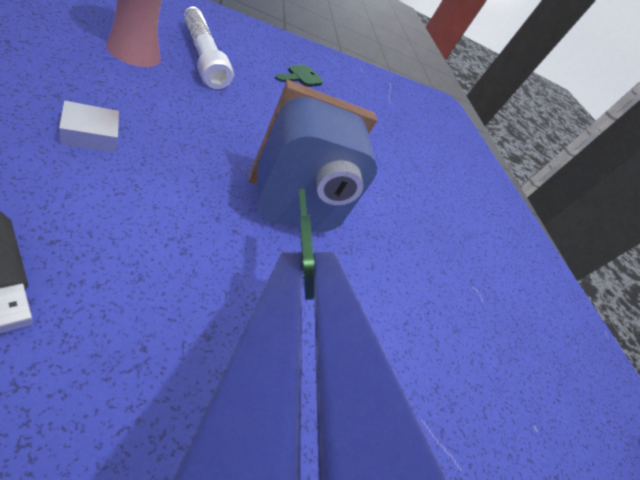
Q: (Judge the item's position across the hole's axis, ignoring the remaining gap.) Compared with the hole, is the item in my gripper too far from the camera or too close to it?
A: It's too close to the camera.

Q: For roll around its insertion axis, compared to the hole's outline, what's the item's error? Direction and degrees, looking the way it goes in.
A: Counterclockwise 24°

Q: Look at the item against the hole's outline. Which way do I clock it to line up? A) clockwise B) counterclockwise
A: A

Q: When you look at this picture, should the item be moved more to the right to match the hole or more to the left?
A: right

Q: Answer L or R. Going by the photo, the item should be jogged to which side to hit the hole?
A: R
